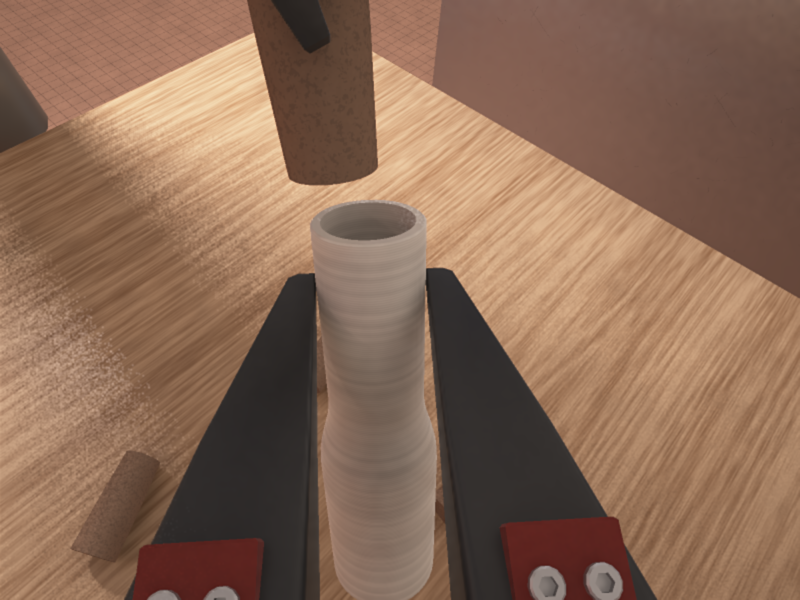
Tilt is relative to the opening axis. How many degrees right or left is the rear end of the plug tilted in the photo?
4° left.

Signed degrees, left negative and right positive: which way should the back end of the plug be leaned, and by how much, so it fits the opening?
+4°

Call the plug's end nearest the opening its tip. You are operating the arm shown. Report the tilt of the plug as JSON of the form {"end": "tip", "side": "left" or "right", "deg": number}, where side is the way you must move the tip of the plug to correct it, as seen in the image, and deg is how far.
{"end": "tip", "side": "left", "deg": 4}

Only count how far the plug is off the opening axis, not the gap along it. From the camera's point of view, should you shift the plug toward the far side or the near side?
The far side

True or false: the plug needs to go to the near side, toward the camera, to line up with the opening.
False

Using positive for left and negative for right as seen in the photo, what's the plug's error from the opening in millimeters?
+6.1 mm

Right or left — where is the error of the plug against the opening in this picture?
Left

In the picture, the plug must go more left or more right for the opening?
More right
